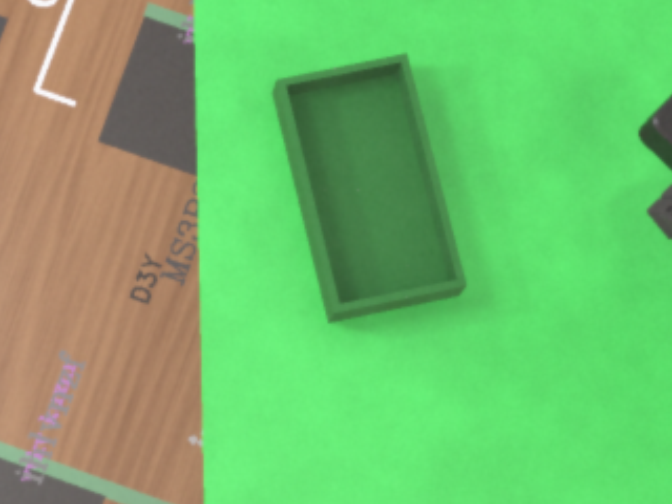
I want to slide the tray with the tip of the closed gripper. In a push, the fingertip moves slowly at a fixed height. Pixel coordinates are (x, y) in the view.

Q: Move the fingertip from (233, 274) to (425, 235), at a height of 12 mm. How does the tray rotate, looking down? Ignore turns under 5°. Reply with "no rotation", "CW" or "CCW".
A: CCW
